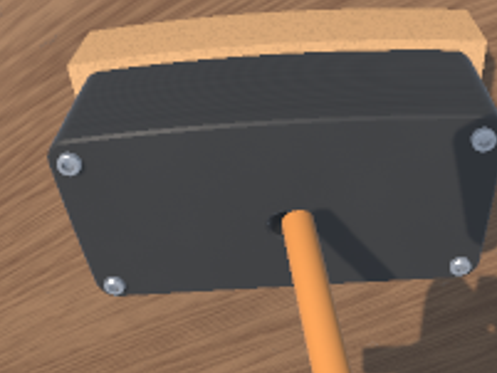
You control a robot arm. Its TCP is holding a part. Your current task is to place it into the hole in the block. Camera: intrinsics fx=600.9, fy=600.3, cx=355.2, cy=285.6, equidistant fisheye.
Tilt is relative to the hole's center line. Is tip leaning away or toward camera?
toward

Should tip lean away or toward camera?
away

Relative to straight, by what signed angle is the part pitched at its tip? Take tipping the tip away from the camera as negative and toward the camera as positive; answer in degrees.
+5.1°

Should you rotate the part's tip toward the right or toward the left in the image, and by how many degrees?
Toward the right, 8.2°

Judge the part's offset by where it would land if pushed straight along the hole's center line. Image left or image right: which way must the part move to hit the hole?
Image left

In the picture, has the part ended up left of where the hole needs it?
No

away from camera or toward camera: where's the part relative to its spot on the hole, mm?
toward camera, 10.1 mm
